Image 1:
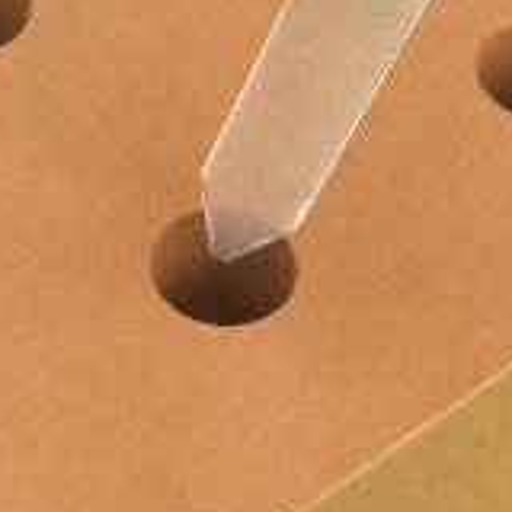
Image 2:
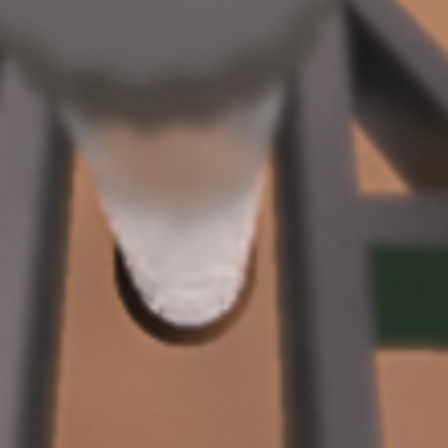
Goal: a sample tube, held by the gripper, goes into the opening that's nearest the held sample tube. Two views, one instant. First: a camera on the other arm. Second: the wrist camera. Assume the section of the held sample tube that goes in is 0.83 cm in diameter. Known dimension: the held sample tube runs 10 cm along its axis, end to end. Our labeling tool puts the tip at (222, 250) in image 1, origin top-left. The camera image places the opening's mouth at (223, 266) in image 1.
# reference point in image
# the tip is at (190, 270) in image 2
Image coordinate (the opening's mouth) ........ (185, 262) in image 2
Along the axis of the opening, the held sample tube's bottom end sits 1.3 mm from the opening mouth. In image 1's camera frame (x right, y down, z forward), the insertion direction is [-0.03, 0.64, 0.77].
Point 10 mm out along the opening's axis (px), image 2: (217, 256)
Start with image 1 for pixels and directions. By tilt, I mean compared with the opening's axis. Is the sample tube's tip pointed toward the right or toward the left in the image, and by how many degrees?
Toward the left, 14°
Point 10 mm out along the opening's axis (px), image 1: (232, 184)
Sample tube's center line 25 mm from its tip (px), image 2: (186, 231)
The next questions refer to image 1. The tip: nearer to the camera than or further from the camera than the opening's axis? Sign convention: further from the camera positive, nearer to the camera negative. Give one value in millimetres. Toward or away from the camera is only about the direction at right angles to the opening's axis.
+0.6
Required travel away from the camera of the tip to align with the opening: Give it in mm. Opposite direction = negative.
-0.6
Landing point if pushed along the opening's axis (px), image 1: (221, 260)
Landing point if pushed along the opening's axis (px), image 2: (186, 271)
